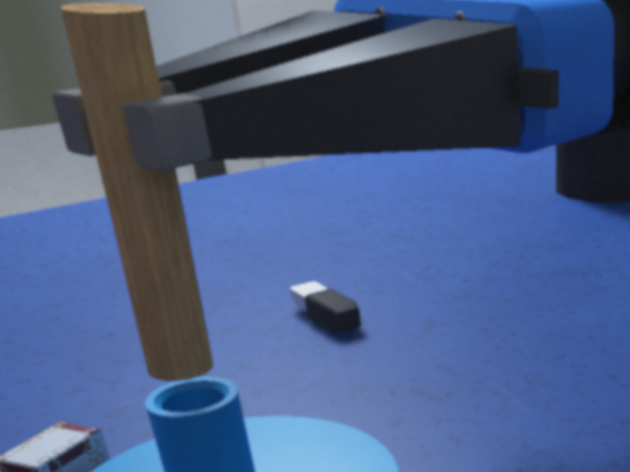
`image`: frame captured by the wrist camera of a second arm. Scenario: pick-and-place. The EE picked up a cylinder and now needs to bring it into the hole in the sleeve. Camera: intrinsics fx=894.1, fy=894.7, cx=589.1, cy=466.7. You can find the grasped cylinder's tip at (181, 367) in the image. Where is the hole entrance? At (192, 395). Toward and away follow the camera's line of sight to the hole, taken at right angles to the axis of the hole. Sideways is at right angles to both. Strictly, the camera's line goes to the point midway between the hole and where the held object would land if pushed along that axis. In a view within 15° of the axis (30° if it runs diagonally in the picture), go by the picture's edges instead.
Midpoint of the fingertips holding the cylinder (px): (105, 131)
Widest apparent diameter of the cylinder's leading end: 66 px
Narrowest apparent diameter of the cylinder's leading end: 26 px
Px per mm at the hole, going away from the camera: 1.4
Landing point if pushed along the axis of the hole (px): (190, 404)
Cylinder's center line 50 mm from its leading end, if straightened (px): (135, 187)

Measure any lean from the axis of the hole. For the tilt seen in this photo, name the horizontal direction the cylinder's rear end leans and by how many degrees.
Right, 1.7°

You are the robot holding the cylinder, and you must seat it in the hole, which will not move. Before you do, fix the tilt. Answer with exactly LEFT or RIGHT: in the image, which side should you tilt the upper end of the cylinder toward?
LEFT

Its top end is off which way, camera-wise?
Toward the camera.

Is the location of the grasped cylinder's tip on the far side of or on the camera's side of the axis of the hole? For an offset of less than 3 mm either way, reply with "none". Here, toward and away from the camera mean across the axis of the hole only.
Camera's side

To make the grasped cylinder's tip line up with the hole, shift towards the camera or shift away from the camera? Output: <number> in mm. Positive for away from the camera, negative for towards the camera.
5.5
